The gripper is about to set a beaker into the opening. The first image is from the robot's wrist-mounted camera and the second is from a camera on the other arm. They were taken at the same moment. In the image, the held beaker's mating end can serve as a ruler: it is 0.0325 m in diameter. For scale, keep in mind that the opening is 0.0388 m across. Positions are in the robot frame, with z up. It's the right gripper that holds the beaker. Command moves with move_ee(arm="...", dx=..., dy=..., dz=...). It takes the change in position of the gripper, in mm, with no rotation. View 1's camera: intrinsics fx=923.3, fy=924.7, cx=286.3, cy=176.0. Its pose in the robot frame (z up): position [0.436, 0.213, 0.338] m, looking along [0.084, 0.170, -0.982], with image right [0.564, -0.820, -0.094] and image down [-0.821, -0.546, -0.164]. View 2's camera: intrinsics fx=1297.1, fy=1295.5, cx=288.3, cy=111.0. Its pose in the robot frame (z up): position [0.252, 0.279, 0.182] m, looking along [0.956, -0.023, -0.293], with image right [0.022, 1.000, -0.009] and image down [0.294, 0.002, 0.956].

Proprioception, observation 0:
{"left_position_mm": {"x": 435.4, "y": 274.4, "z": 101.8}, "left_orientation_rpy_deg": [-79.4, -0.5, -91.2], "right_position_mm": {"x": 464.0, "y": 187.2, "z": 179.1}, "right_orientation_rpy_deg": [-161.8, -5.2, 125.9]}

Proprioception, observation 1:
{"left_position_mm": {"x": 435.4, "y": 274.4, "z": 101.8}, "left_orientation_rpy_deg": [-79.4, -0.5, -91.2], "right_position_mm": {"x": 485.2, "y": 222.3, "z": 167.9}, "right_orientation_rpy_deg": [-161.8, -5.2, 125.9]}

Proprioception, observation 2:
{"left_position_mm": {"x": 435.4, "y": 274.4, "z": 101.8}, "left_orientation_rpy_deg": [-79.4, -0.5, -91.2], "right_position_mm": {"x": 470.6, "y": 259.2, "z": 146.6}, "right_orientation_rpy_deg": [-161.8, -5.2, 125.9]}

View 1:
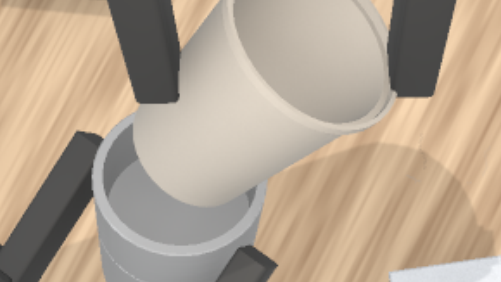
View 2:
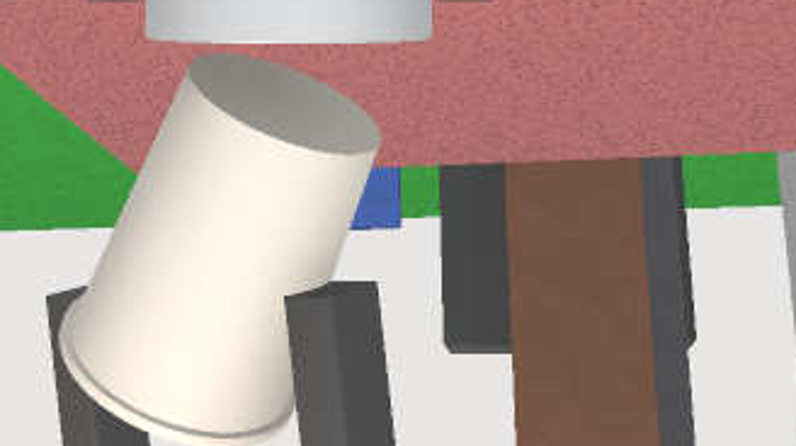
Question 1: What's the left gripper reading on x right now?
435.4 mm
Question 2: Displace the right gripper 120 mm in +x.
move_ee(arm="right", dx=120.0, dy=0.0, dz=0.0)
